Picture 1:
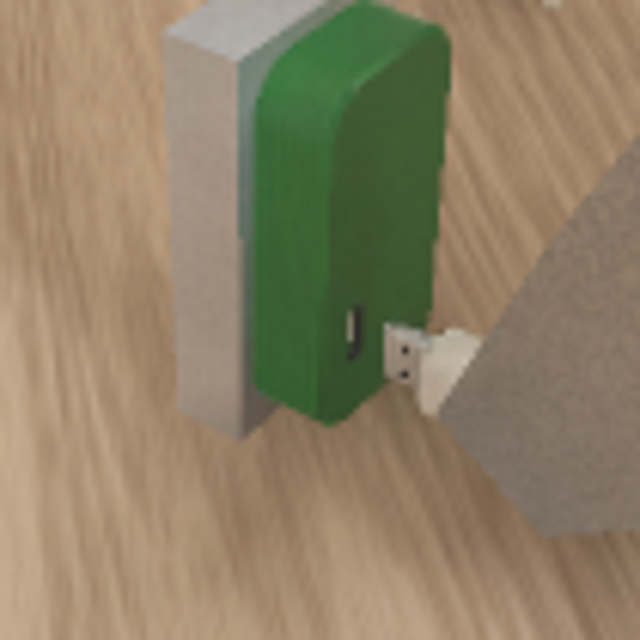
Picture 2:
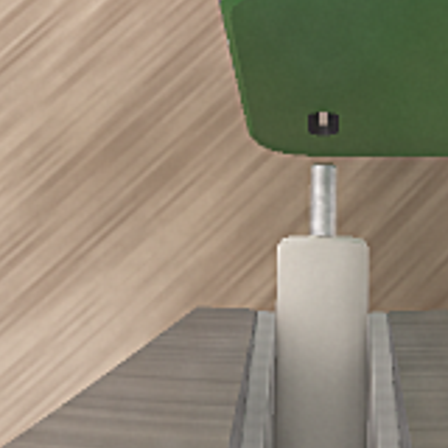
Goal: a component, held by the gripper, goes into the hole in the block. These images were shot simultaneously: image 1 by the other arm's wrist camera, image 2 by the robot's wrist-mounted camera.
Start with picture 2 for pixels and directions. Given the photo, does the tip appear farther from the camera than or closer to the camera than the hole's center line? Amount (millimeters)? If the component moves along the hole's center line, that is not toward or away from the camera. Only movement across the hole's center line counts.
0.0 mm
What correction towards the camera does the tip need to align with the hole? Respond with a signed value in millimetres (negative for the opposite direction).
0.0
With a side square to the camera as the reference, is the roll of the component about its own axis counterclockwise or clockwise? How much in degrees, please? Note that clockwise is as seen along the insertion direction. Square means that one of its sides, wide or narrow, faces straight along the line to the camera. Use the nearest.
0.0 degrees
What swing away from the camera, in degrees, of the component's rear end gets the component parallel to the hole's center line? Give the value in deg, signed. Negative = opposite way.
0.0
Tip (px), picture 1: (388, 347)
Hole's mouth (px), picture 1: (356, 333)
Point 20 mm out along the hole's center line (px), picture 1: (492, 396)
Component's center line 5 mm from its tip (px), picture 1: (422, 362)
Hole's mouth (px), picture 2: (323, 124)
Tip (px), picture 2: (324, 172)
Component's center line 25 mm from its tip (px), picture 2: (320, 437)
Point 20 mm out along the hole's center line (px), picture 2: (319, 333)
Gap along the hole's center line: 4.7 mm
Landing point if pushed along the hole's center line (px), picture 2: (324, 124)
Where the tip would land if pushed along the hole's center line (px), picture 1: (356, 332)
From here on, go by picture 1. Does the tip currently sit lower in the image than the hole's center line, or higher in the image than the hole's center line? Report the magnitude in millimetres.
Higher, 0.1 mm
